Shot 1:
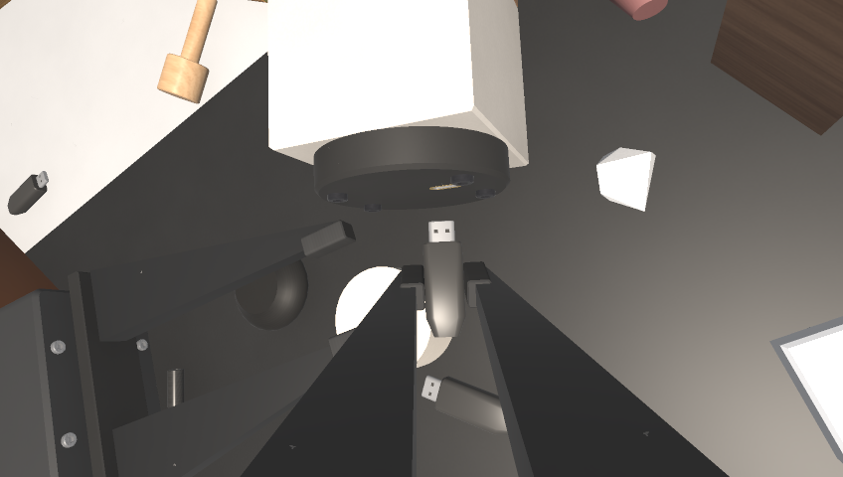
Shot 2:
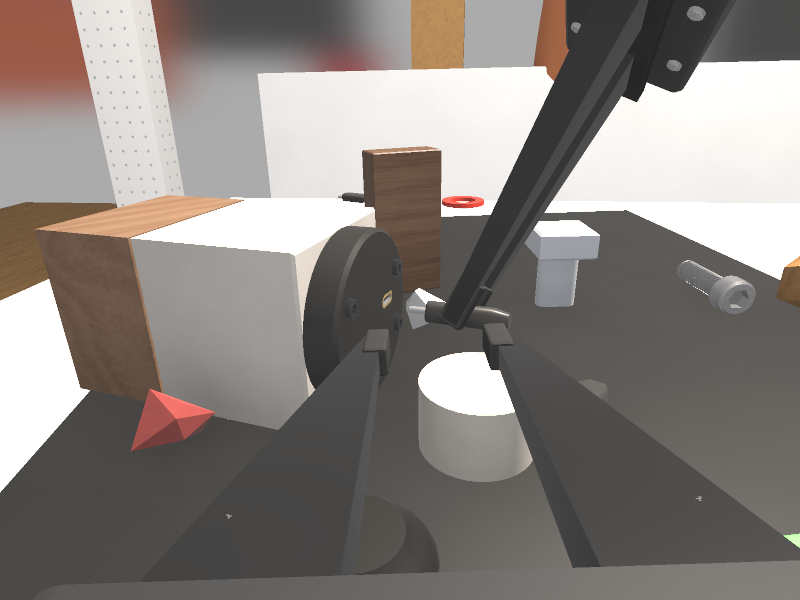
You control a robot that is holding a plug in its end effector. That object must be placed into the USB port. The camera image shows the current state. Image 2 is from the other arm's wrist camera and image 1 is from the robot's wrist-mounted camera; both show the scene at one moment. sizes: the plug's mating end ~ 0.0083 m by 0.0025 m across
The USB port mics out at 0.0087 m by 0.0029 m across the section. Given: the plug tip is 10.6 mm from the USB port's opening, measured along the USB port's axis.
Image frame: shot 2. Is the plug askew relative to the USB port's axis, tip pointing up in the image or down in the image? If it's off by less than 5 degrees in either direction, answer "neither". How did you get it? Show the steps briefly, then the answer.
Tip at (411,309)
30 mm back along its center line: (491,318)
If it were straight, that would be at (491,318)
The difference has a component of 0.0 px down in the image
At about 2.8 px/mm, that's 0.0 / 2.8 = 0.0 mm
Its tail end leans asin(0.0 / 30) = 0° that way
Answer: neither
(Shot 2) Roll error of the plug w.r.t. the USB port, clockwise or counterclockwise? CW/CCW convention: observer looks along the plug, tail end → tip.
clockwise
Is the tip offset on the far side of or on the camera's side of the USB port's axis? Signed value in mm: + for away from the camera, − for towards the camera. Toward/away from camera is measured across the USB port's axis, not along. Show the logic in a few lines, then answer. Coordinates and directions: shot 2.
Shot 2: tip at (411,309), USB port at (387,299)
Shot 1: tip at (441,221), USB port at (445,186)
Let g be the gap along the axis, d the offset away from shot 2's camera, and s the offset downward in shot 2
s ≈ 2.7 mm
In shot 2 it looks 9.4 mm out along the axis: 0.94 g + 0.34 d = 9.4
In shot 1 it looks -1.9 mm across the axis (right is positive): 1.0 d - 0.06 s = -1.9
Solving: g = 10.6 mm, d = -1.7 mm
Answer: -1.7
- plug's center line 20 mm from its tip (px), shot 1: (444,283)
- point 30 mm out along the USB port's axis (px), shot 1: (450,280)
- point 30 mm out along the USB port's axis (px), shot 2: (463,308)
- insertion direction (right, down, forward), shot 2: [-0.94, -0.11, 0.32]
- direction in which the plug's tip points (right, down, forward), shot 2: [-0.94, -0.11, 0.32]
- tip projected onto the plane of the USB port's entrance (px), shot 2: (384,306)
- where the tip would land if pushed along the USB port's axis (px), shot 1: (439,189)
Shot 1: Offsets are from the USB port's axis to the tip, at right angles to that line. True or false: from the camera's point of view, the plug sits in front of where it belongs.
False
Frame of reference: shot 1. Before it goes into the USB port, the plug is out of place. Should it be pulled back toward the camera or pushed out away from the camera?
Pulled back
